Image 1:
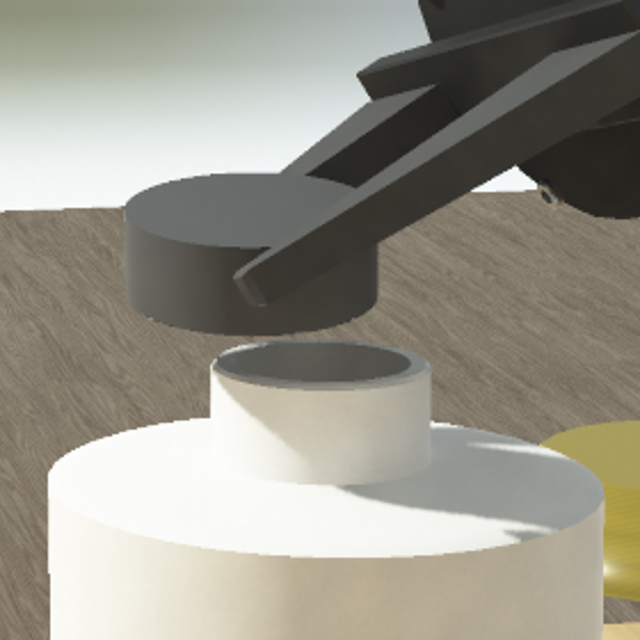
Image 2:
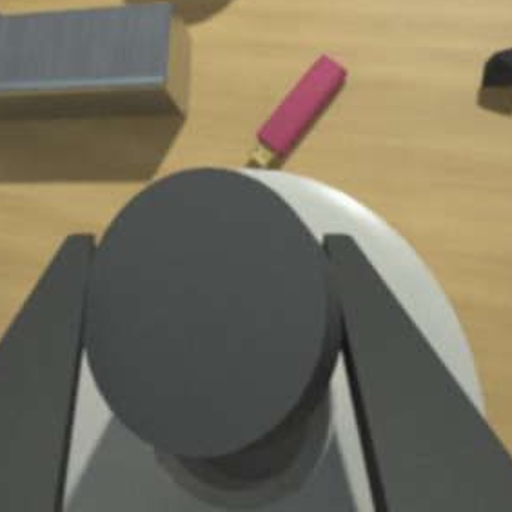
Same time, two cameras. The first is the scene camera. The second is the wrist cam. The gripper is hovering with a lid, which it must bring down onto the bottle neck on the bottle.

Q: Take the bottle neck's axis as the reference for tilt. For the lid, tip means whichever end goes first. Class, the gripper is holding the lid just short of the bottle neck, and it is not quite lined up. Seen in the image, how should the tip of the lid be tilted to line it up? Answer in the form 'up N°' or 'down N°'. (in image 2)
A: up 3°
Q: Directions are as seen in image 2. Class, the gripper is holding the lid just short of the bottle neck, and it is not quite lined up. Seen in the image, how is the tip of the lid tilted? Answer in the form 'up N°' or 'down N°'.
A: down 3°
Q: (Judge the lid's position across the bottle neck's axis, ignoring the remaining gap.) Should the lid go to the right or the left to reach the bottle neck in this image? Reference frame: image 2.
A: The left
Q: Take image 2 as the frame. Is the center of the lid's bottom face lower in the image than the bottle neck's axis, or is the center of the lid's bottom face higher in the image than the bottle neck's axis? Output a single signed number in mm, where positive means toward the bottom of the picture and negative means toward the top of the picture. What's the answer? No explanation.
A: -11
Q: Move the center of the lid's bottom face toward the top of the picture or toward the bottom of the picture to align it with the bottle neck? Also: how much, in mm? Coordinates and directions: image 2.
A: Down, 11 mm
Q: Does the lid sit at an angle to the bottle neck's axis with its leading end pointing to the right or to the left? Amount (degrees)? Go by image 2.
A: Right, 7 deg
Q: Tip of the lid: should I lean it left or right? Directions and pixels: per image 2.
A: Left.
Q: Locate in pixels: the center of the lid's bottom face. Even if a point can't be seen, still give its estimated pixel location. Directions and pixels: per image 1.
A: x=250, y=295
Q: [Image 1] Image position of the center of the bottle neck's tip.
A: x=320, y=361
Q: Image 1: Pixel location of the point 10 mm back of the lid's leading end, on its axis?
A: x=250, y=232
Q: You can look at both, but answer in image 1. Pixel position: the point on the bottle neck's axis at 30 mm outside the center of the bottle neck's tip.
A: x=320, y=166
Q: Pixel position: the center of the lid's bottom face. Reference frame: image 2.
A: x=225, y=310
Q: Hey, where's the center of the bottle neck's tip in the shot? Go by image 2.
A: x=231, y=388
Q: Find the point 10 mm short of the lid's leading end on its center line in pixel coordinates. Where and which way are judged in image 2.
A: x=204, y=299
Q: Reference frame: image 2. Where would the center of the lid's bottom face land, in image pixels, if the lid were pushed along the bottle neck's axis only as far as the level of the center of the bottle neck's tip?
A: x=236, y=316
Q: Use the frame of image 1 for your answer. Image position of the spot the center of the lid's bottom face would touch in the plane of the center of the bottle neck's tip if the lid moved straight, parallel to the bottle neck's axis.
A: x=251, y=364
